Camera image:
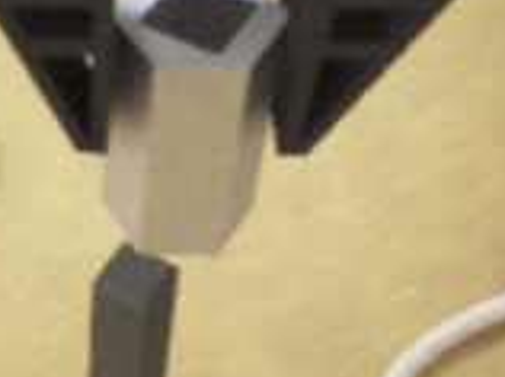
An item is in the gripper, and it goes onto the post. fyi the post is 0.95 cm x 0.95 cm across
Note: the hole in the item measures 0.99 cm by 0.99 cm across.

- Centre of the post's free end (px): (136, 272)
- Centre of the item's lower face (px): (177, 205)
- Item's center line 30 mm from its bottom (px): (198, 24)
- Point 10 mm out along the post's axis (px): (139, 227)
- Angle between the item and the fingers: 0.4 degrees
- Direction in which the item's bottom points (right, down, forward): [0.00, 0.63, 0.77]
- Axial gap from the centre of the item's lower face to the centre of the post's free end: 17.6 mm
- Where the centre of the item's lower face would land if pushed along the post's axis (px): (167, 286)

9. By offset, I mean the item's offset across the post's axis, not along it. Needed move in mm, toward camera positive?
-2.0 mm

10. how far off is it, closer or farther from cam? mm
closer, 2.0 mm

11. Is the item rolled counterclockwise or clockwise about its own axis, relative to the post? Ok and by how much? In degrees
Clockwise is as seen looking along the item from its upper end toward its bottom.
Counterclockwise, 1.0 degrees

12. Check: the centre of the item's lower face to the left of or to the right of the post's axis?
Right
